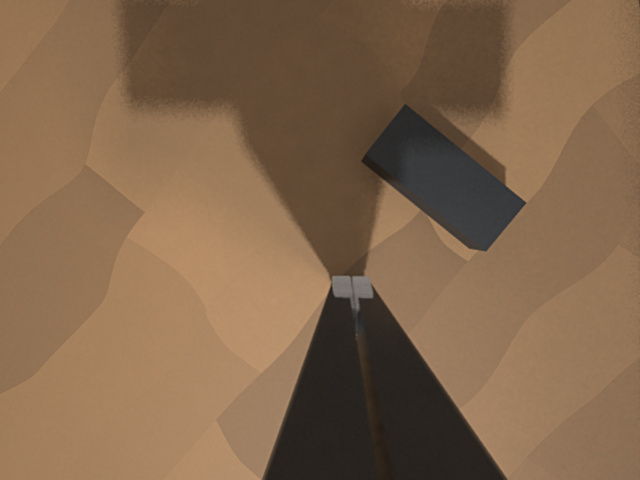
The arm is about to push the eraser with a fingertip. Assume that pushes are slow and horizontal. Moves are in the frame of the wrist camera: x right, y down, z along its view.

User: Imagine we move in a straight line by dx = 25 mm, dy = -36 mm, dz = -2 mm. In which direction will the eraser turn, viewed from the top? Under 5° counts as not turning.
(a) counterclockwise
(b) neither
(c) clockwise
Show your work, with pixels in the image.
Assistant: The push goes from [350, 287] to [425, 183].
In the image, it goes mostly up.
The center of mass is at [439, 181].
The push's line passes left of the center of mass.
Pushing up, left of the center of mass, turns it clockwise.
Answer: c
